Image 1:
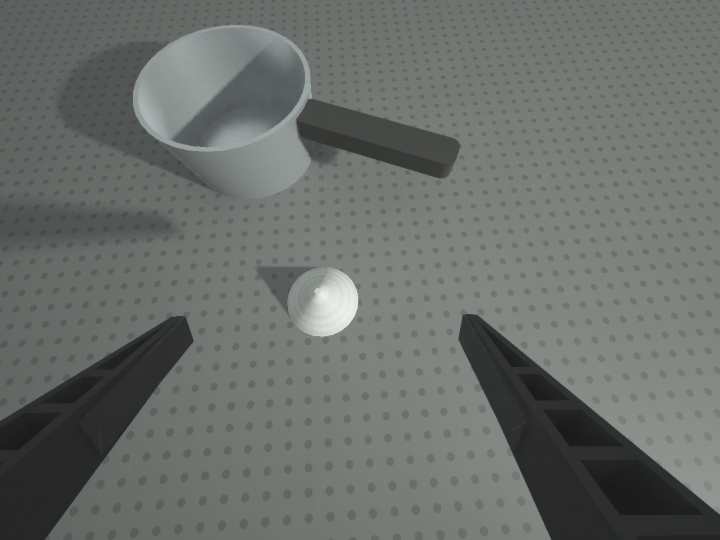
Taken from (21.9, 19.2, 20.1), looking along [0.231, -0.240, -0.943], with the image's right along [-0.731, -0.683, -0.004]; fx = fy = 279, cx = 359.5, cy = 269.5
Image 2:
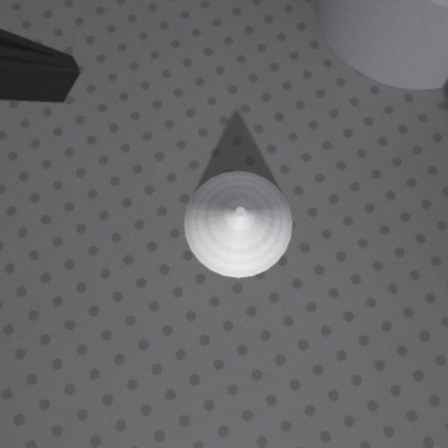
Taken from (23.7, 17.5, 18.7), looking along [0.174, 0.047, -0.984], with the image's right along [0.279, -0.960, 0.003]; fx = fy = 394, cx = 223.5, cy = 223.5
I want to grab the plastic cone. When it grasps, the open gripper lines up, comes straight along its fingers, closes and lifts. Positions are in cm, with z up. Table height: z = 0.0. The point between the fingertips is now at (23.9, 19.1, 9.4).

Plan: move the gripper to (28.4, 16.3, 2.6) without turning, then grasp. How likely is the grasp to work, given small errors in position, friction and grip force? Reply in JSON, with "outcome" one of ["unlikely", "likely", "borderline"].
{"outcome": "unlikely"}

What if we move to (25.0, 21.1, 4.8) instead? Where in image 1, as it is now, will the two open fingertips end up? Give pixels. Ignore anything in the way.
(197, 355) and (392, 353)

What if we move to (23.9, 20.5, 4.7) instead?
(220, 360) and (414, 359)
